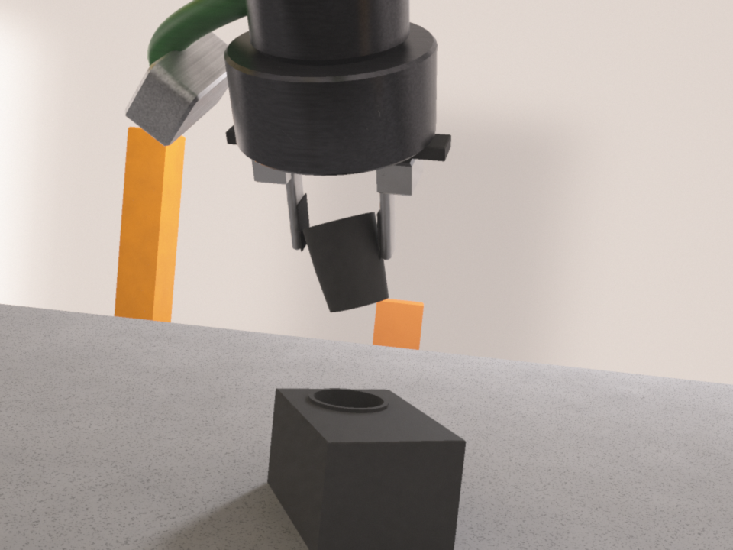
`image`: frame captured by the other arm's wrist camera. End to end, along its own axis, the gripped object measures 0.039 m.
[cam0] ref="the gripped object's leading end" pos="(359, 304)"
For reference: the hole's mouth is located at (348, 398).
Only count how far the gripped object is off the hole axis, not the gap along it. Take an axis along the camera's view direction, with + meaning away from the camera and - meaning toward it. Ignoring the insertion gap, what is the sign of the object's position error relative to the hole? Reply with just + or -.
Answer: +
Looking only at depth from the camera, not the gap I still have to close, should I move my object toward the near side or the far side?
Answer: Toward the near side.
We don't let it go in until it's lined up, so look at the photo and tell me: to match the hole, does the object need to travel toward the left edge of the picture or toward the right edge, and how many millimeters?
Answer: Toward the left edge, 0.7 mm
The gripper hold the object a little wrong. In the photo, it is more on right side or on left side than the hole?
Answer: Right side
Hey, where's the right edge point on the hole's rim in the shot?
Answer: (383, 401)
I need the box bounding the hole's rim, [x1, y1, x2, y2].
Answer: [313, 389, 383, 407]
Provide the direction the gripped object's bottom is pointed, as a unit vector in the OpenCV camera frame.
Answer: [0.24, 0.97, 0.04]
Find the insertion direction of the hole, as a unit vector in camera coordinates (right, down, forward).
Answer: [-0.10, 0.99, 0.08]
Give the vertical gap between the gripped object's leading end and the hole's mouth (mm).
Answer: 42.2 mm
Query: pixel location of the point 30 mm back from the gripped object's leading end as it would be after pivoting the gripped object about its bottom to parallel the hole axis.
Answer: (366, 238)
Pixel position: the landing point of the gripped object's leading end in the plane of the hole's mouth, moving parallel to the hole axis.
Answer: (350, 395)
